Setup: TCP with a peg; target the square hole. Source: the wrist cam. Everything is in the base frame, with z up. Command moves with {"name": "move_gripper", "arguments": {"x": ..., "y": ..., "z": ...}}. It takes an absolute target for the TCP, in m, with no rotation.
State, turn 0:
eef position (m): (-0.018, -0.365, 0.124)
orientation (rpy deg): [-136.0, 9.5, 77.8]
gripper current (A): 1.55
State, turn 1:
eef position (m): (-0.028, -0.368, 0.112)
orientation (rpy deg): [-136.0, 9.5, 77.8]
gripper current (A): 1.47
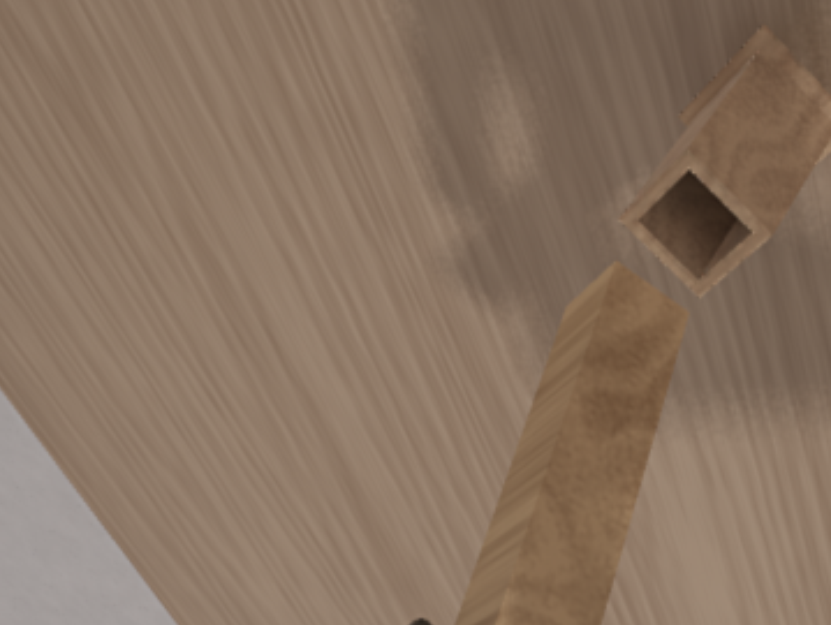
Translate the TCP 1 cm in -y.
{"name": "move_gripper", "arguments": {"x": -0.028, "y": -0.378, "z": 0.112}}
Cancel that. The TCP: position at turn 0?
(-0.018, -0.365, 0.124)
